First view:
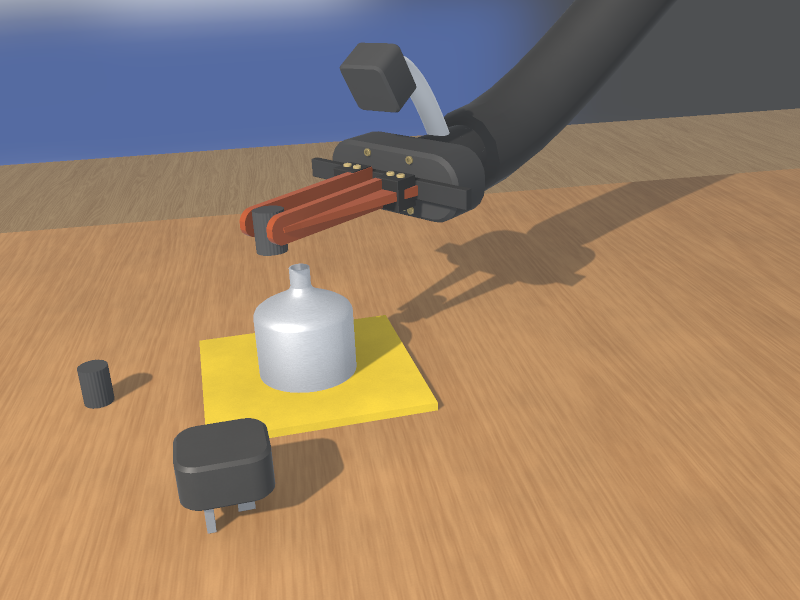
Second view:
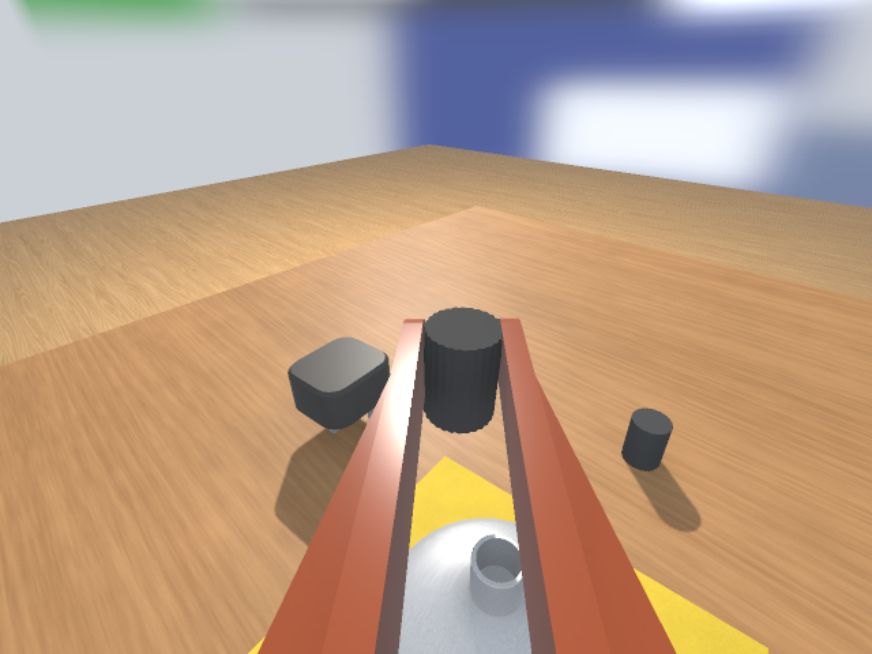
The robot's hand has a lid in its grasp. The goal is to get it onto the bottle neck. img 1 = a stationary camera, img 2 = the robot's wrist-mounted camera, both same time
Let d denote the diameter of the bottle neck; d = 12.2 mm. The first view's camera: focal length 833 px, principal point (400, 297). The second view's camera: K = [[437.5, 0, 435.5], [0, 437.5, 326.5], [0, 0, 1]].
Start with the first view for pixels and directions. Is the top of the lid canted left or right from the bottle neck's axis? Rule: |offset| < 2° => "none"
none
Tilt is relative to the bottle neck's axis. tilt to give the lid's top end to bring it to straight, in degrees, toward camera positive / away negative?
+2.6°
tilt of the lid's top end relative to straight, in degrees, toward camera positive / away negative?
-2.6°
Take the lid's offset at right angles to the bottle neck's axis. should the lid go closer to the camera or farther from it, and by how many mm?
farther from the camera, 24.2 mm
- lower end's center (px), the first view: (272, 251)
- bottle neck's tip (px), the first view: (299, 267)
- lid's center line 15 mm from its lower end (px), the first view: (269, 224)
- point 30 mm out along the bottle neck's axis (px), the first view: (294, 218)
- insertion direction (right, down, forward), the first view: [0.04, 0.92, 0.39]
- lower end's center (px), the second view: (458, 407)
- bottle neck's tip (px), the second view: (498, 559)
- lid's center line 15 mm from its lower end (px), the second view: (462, 358)
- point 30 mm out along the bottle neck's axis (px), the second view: (508, 464)
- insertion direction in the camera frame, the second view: [0.01, 0.85, 0.52]
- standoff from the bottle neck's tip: 19.6 mm
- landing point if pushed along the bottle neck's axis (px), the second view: (457, 462)
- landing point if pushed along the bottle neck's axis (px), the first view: (275, 284)
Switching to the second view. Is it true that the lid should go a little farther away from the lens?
No
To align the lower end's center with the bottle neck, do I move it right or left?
right
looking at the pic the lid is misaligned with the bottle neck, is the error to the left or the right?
to the left
